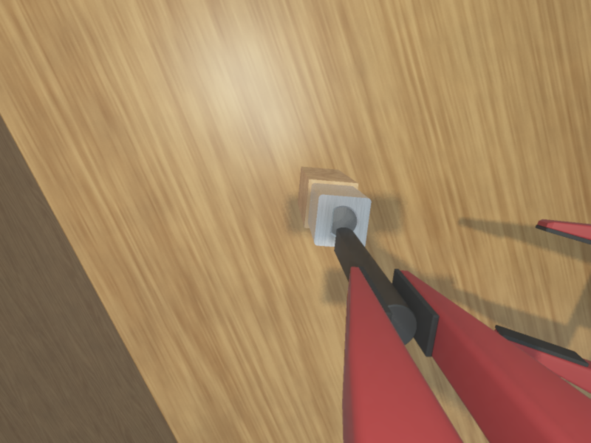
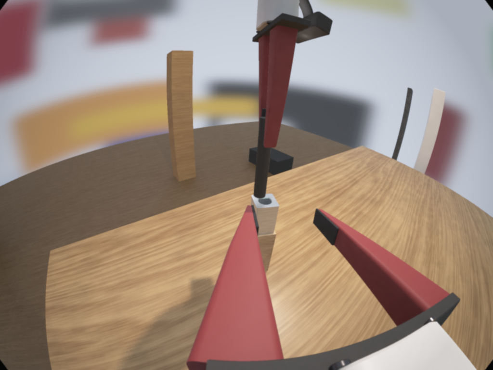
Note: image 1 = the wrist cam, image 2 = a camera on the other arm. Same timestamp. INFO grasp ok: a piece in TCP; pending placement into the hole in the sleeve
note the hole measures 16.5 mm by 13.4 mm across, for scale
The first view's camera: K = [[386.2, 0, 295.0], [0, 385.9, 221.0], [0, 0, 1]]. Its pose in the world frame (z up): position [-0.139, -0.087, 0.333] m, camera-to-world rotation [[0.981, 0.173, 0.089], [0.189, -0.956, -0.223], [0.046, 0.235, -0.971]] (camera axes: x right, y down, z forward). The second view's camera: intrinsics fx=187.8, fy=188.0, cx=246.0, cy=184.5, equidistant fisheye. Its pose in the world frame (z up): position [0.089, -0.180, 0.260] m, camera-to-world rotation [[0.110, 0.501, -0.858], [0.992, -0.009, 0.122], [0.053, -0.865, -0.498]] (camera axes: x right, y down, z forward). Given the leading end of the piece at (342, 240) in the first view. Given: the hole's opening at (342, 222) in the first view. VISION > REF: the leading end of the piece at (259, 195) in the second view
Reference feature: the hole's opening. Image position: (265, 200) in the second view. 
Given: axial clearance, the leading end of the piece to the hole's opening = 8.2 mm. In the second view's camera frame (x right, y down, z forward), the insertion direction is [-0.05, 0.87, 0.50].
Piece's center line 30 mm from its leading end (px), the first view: (353, 259)
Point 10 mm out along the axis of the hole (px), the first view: (345, 226)
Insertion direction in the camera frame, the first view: [-0.05, -0.24, 0.97]
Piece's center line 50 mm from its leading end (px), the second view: (263, 156)
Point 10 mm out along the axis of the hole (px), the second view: (265, 193)
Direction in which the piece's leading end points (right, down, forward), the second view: [-0.05, 0.87, 0.50]
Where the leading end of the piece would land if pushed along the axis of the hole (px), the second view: (258, 200)
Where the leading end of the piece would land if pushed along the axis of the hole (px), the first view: (340, 236)
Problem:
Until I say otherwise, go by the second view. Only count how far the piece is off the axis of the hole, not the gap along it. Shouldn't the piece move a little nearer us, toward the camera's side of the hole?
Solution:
No
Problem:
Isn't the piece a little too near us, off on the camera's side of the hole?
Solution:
Yes
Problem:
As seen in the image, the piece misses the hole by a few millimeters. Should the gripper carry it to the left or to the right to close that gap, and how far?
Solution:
To the right, 7.5 mm
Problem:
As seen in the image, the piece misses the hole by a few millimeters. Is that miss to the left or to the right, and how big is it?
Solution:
To the left, 7.5 mm
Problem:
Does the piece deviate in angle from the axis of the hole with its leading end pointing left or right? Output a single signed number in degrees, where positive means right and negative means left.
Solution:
0
